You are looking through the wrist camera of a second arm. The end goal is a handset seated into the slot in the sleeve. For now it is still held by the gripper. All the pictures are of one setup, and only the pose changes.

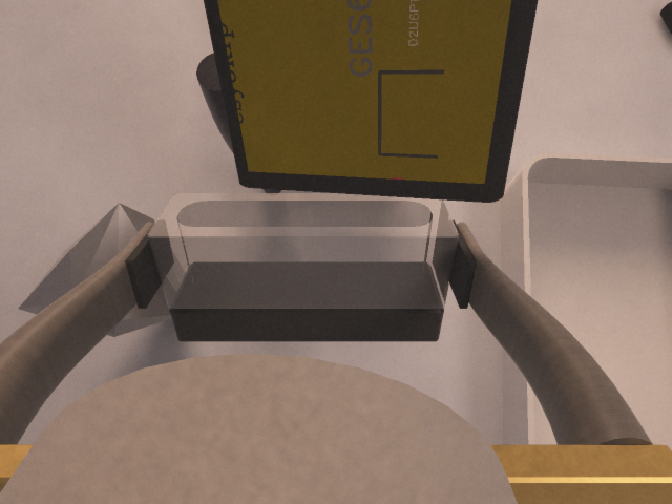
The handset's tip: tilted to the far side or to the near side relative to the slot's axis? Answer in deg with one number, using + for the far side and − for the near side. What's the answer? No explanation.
-1
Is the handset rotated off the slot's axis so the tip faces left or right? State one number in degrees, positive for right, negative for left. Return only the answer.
3
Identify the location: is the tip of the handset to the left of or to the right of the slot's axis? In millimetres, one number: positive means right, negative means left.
15.7
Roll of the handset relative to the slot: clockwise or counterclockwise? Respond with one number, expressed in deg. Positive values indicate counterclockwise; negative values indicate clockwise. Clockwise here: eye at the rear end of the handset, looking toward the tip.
-14
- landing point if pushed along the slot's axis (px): x=361, y=228
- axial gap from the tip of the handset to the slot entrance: 12.2 mm

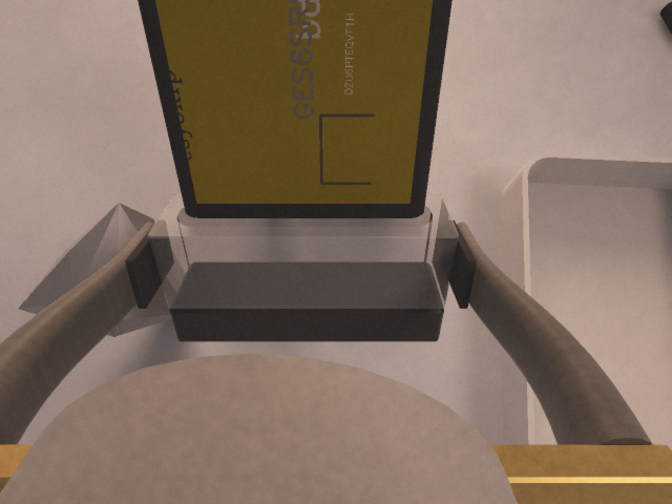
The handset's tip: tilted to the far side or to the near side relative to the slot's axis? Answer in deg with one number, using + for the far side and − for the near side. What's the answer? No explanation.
0
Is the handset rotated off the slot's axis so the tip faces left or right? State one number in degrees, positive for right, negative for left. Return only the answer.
0
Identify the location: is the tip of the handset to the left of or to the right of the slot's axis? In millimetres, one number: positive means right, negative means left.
0.0
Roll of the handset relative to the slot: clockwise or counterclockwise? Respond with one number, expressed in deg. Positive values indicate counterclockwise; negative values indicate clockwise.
0
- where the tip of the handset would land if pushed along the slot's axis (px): x=305, y=213
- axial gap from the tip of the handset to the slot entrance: 0.8 mm

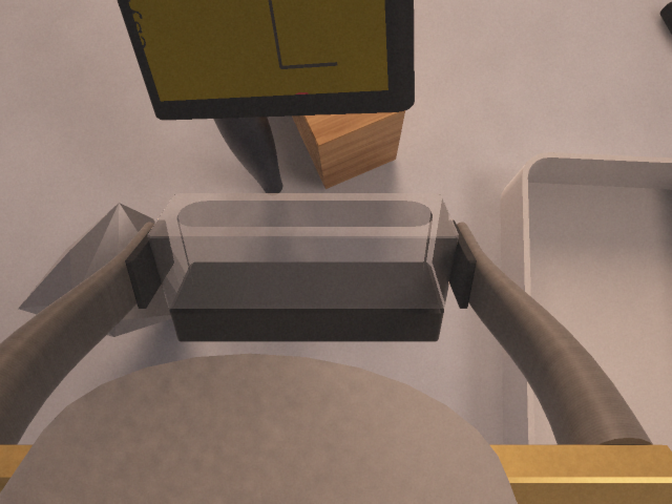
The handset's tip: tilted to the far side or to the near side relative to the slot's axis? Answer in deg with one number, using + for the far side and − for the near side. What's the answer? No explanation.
-2
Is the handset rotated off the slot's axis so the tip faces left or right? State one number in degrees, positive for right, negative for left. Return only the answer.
6
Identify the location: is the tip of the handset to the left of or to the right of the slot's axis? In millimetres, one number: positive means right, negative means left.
-5.8
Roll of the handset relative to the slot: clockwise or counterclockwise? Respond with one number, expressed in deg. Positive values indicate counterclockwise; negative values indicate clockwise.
-15
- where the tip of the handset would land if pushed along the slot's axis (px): x=284, y=213
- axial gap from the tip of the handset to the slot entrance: 28.9 mm

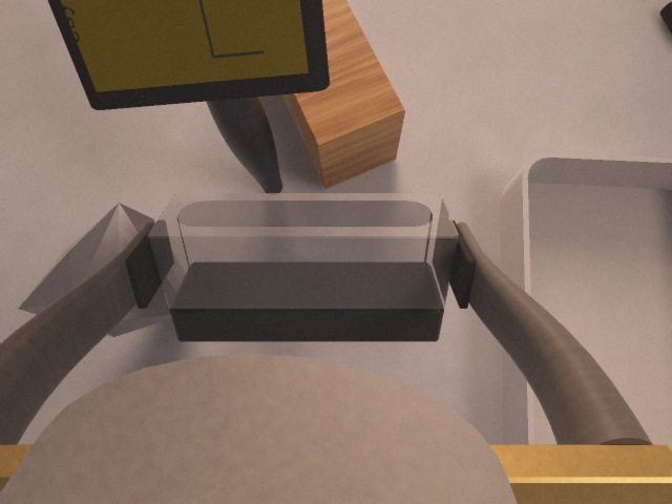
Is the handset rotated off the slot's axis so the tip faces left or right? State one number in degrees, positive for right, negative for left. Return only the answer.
5
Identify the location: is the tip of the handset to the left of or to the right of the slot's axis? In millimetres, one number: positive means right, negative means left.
-23.0
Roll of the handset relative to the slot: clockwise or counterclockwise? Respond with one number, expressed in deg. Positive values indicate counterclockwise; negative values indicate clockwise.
-2
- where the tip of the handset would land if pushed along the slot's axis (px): x=224, y=188
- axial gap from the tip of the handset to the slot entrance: 28.1 mm

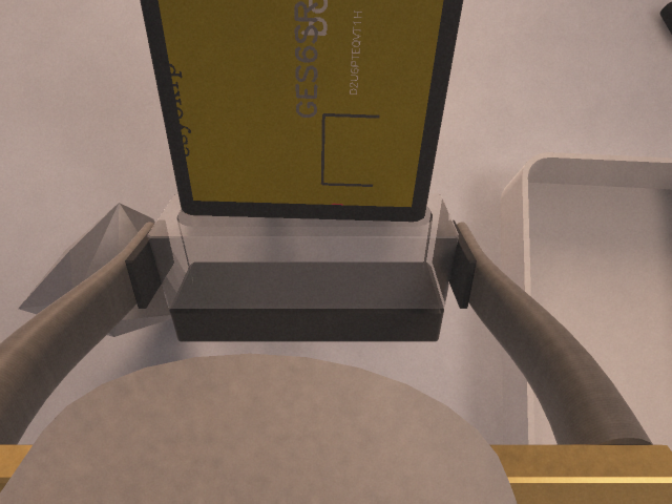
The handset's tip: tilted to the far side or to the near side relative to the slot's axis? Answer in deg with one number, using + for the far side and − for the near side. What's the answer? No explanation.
1
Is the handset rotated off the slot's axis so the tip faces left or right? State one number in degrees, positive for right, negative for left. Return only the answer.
-2
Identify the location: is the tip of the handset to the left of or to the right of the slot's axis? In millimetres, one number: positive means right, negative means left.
-0.3
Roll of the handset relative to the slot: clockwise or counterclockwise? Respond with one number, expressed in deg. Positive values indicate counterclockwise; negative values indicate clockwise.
0
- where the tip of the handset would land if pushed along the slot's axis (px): x=304, y=217
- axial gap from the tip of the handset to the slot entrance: 1.9 mm

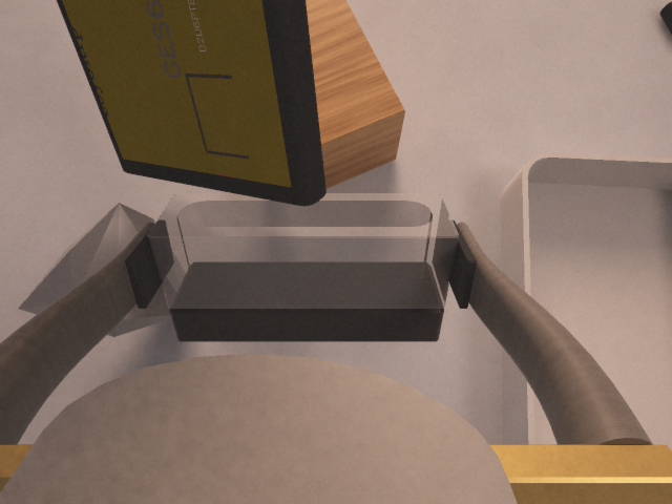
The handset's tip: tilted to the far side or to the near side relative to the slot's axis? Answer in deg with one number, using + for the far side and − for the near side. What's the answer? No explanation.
-1
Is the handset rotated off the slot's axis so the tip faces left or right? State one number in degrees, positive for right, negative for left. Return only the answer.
5
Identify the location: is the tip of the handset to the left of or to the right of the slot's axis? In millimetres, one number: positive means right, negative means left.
-23.7
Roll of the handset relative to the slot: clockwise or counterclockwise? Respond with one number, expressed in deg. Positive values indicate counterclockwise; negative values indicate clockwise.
-28
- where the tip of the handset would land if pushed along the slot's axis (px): x=221, y=214
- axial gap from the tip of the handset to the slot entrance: 10.3 mm

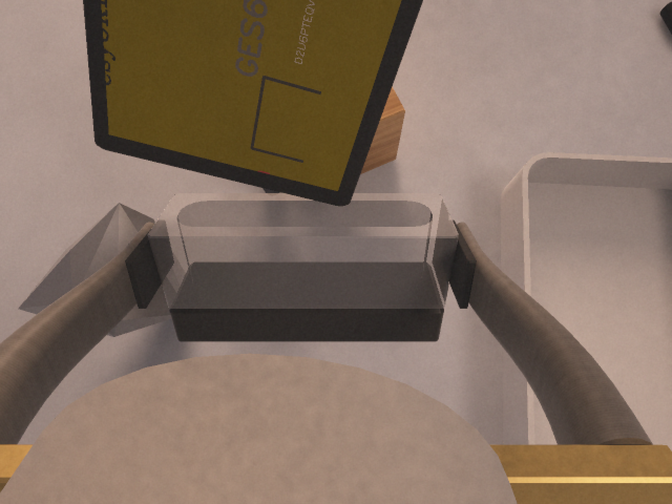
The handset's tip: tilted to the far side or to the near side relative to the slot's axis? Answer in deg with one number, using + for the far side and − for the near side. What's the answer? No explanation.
8
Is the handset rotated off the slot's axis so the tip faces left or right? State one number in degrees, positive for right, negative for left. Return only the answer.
-15
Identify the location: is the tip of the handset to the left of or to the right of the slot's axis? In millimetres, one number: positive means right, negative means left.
-19.5
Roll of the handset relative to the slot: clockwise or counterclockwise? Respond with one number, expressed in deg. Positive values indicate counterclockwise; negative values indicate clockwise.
0
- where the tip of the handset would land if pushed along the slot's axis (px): x=236, y=214
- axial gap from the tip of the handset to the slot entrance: 13.1 mm

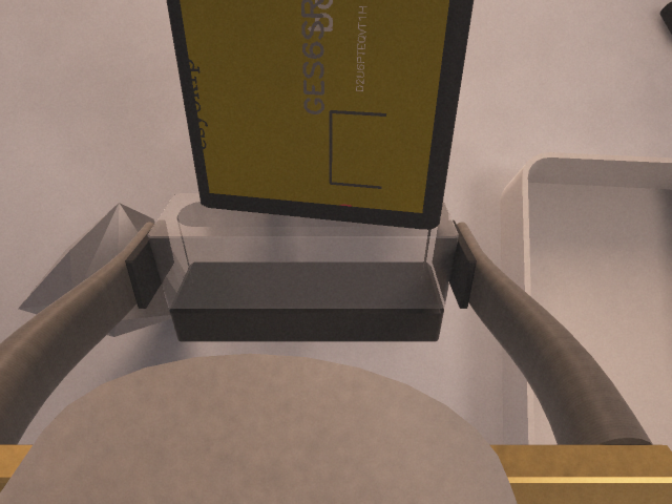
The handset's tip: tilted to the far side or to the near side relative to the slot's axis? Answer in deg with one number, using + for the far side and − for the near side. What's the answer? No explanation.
-3
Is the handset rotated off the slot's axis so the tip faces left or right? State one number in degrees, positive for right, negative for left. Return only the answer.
-1
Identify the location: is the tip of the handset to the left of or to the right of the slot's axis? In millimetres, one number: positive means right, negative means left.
3.1
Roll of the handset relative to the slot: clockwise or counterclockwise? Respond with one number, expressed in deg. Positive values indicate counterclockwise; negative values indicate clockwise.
-11
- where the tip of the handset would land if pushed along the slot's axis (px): x=316, y=218
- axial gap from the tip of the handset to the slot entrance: 2.0 mm
